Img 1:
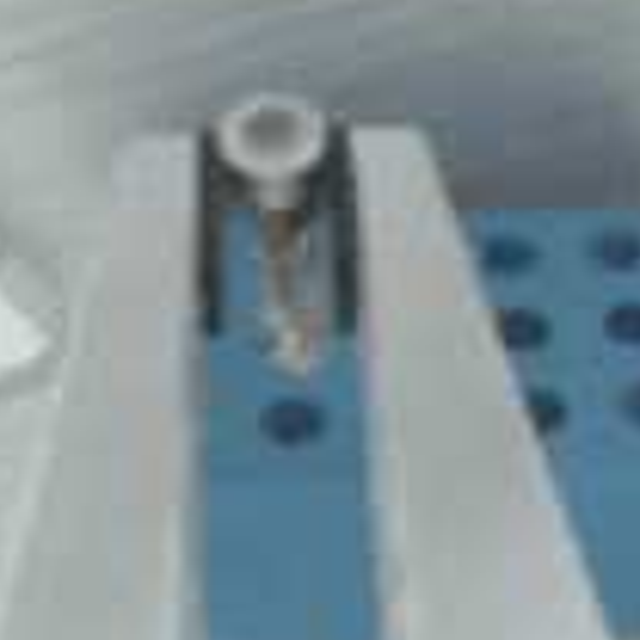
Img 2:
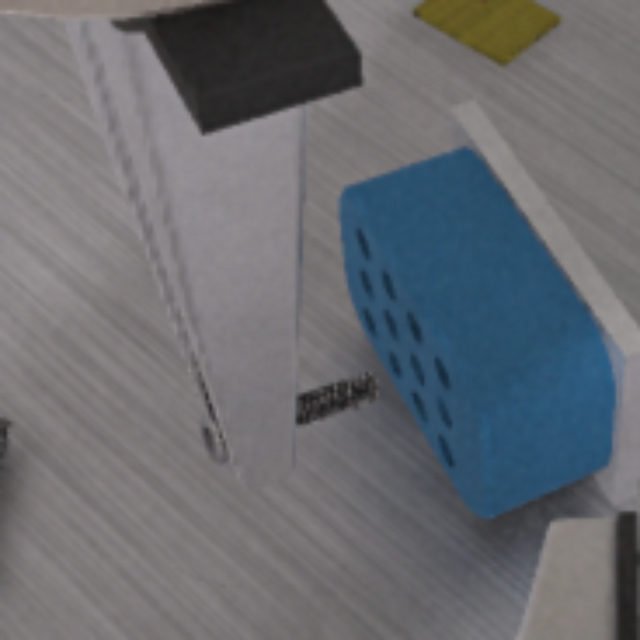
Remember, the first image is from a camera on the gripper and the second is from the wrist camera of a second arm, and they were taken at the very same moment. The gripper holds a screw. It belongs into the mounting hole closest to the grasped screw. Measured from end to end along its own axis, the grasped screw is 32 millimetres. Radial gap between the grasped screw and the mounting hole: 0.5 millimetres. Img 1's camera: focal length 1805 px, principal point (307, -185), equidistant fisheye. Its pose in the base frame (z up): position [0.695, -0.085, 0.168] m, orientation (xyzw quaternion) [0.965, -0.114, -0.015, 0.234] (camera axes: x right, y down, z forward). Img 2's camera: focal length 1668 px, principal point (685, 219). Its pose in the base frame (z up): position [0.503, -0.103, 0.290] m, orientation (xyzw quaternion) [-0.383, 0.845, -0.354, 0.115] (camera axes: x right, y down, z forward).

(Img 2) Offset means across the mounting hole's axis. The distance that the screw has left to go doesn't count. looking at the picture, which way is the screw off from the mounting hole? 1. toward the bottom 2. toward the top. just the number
2
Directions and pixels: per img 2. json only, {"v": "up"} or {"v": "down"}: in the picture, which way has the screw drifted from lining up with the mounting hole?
{"v": "up"}
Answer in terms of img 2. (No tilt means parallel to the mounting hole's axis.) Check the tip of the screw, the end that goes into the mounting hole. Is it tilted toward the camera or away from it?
Away from it
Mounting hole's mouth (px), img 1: (292, 421)
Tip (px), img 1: (298, 349)
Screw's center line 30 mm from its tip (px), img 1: (273, 143)
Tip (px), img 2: (373, 386)
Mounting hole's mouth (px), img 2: (442, 373)
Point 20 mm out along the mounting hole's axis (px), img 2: (344, 413)
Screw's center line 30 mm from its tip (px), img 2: (219, 436)
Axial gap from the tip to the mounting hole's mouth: 13.6 mm
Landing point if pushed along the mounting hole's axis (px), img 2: (440, 360)
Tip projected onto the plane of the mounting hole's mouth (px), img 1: (300, 443)
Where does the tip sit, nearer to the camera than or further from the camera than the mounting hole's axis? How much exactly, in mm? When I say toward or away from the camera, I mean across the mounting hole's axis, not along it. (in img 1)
Nearer, 3.3 mm
